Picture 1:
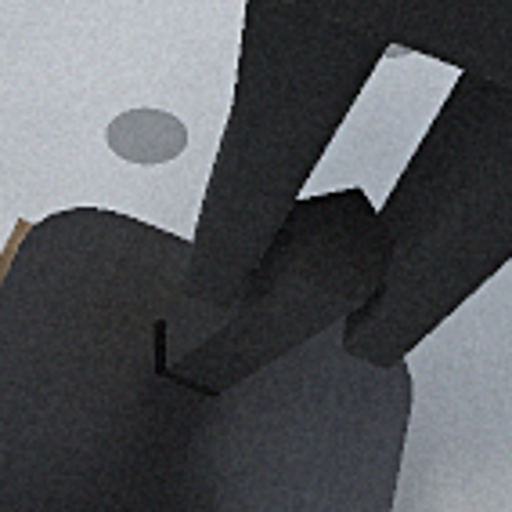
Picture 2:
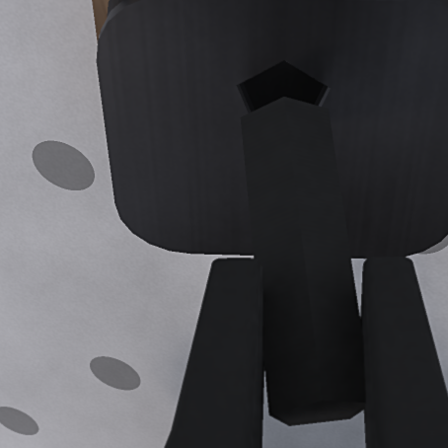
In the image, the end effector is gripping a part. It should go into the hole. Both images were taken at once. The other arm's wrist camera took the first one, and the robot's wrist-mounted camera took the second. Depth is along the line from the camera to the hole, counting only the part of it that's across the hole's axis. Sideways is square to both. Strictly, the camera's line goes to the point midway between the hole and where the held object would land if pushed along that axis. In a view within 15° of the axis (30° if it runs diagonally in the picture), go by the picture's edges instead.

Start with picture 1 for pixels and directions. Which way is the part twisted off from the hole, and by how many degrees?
Counterclockwise, 3°
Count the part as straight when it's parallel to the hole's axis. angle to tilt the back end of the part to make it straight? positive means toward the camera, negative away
-17°
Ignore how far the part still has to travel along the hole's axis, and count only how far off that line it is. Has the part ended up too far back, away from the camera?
No
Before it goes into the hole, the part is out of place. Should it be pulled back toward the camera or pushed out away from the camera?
Pushed out
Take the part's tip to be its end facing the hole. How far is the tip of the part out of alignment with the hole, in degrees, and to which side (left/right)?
10 degrees, left
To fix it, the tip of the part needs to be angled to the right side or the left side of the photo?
It needs to be angled to the right side.
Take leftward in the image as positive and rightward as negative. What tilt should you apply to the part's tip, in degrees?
-10°
